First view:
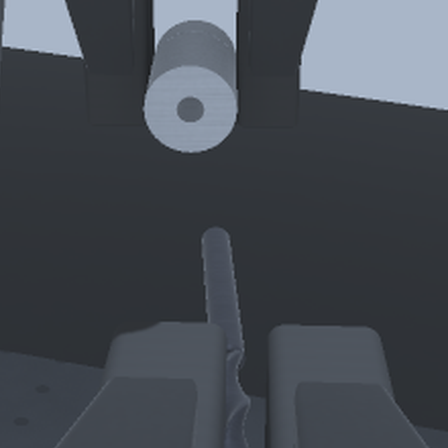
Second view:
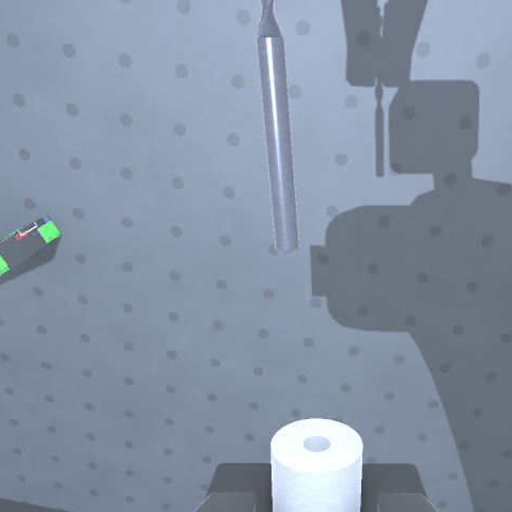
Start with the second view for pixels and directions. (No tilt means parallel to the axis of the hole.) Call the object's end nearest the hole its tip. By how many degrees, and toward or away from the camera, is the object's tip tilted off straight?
4 degrees, away from the camera.
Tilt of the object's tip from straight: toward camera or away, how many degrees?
Away, 4°
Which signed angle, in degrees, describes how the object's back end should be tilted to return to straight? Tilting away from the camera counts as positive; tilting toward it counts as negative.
+4°
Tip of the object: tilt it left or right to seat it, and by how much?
Left by 4°
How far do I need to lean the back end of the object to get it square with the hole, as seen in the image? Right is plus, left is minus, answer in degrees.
4°
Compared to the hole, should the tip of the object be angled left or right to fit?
Left.
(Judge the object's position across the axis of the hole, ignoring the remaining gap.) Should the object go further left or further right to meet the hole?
right
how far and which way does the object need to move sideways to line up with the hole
4.2 mm right
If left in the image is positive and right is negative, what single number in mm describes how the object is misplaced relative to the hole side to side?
+4.2 mm
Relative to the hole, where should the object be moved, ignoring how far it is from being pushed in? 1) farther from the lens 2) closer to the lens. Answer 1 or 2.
2
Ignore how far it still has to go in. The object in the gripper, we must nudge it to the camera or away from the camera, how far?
To the camera, 5.8 mm.
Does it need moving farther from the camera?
No.
